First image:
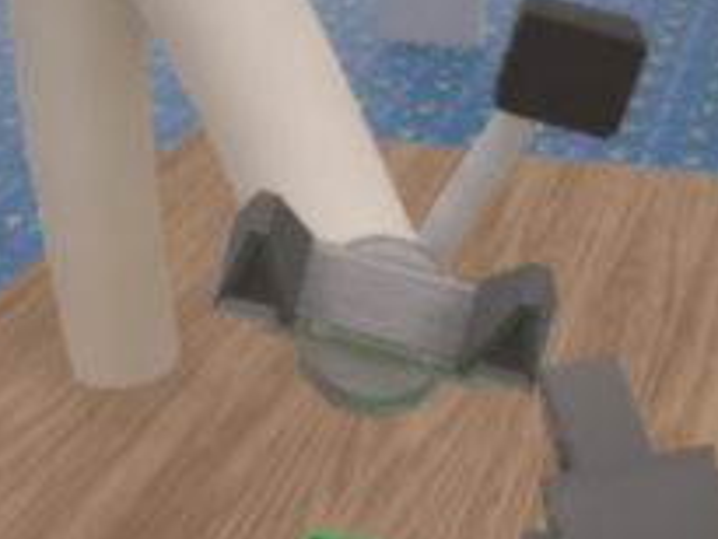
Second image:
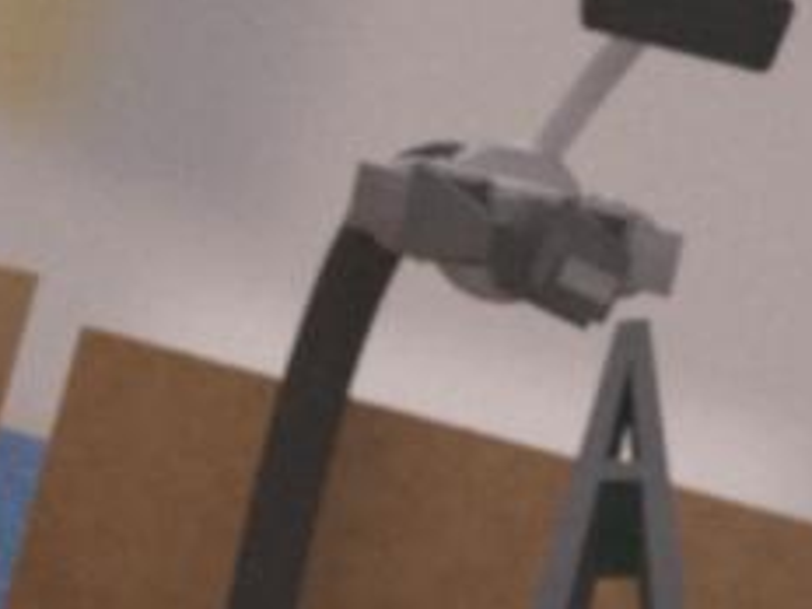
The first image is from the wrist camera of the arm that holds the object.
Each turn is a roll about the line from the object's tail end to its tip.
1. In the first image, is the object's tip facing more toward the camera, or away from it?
away

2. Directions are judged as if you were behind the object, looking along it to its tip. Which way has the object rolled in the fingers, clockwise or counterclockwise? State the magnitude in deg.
counterclockwise, 13.3°

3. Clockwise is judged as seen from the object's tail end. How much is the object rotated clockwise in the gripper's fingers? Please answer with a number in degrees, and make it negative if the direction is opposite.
-13.3
